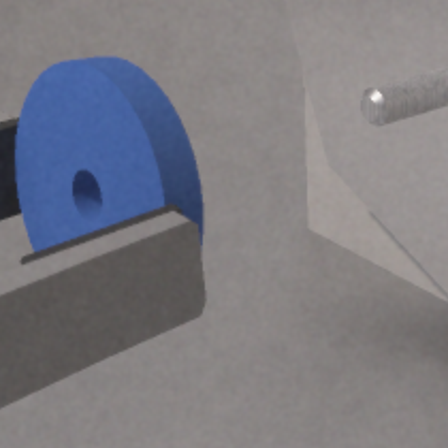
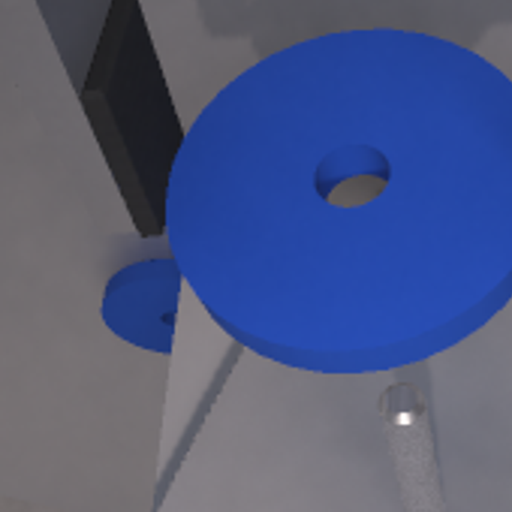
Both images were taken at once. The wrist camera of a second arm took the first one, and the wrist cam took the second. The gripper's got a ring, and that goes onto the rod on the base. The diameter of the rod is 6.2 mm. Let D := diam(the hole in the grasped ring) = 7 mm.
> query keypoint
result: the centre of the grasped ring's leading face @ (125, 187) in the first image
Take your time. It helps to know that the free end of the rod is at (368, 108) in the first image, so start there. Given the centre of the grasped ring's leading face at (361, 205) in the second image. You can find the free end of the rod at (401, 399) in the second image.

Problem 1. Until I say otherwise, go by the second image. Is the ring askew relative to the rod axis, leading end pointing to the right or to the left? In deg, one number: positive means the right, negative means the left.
3
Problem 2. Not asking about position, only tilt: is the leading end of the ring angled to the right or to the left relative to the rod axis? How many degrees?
3° right
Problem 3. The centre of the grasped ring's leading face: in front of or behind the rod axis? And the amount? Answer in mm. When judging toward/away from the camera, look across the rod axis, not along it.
1.2 mm behind
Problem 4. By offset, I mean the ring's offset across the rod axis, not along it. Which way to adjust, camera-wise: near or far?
Near.
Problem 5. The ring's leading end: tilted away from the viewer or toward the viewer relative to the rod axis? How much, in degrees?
5° away
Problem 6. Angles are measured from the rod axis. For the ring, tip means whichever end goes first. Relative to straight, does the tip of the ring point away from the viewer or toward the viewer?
away
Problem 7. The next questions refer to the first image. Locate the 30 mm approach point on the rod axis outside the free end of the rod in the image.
(192, 159)
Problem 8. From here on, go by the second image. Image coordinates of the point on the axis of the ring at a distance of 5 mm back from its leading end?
(352, 177)
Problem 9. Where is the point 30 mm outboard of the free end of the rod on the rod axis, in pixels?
(373, 271)
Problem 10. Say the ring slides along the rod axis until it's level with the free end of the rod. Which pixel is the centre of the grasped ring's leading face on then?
(400, 391)
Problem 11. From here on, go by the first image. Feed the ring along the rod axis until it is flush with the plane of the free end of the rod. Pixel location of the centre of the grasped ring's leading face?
(368, 116)
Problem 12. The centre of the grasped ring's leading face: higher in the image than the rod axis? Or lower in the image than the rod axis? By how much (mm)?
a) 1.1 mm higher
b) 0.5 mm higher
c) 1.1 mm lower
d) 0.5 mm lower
c
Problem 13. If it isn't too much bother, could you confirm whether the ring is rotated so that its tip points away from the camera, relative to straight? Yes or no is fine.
Yes
